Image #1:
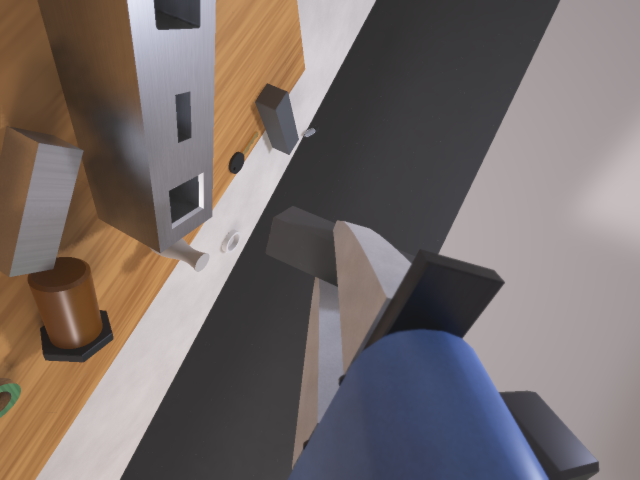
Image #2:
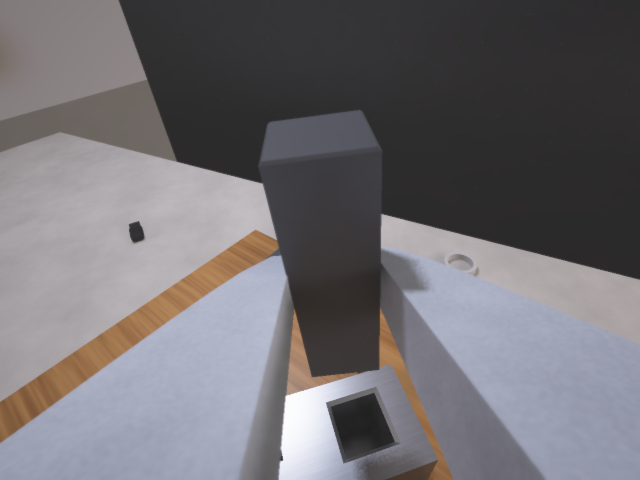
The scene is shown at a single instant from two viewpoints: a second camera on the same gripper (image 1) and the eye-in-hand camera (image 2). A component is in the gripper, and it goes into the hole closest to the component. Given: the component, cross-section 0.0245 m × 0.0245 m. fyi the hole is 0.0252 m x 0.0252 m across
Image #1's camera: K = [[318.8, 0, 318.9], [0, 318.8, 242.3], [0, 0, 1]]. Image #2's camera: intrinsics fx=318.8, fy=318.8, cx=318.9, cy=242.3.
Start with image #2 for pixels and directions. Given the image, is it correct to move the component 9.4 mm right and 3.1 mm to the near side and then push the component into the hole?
No. Swing the component's tail end 3° right, pivoting on its tip. Twist it 13° counterclockwise, as seen from its tail end. Then make that move, and push it straight in.
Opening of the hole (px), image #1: (187, 200)
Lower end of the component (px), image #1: (278, 228)
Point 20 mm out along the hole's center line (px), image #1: (213, 213)
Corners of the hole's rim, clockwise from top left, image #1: (171, 192), (201, 176), (201, 207), (174, 225)
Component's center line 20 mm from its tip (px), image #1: (308, 241)
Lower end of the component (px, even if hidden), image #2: (341, 344)
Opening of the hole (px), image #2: (361, 421)
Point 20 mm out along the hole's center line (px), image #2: (362, 404)
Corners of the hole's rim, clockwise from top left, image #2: (330, 405), (374, 390), (395, 440), (346, 457)
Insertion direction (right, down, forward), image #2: [0.05, 0.77, 0.63]
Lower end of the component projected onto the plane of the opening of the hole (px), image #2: (343, 413)
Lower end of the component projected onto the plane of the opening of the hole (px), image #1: (194, 186)
